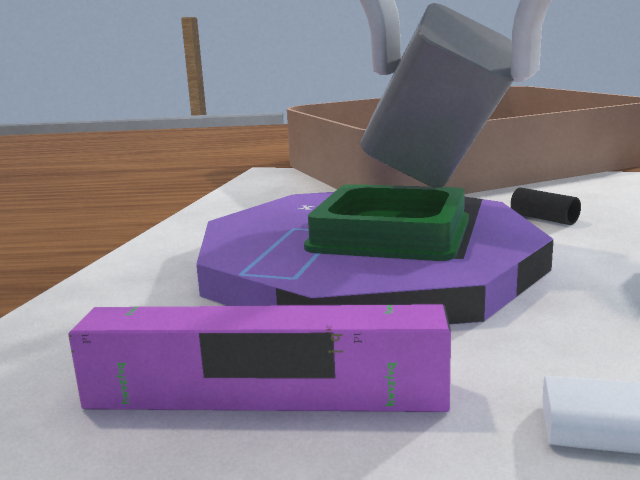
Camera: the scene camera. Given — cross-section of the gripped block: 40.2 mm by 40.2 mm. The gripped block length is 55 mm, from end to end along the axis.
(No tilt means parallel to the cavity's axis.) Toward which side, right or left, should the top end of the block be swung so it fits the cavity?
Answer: left
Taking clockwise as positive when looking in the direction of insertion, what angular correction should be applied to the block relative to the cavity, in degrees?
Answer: 6°
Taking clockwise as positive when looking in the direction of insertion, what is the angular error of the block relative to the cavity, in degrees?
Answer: -6°
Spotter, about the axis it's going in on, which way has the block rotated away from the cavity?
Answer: Counterclockwise
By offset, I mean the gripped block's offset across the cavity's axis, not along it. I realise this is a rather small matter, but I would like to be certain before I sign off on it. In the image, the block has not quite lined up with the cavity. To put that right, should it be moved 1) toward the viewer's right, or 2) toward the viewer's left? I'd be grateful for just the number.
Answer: 2
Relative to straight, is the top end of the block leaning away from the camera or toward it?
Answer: It leans 24 degrees toward the camera.
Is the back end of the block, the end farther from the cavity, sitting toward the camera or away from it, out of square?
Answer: Toward the camera
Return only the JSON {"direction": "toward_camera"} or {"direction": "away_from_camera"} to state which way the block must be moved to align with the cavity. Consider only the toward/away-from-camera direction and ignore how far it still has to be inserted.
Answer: {"direction": "toward_camera"}
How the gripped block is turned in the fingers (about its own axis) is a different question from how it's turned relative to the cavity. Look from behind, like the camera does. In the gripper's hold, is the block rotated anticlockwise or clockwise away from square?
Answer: It's rotated anticlockwise by 21 degrees.
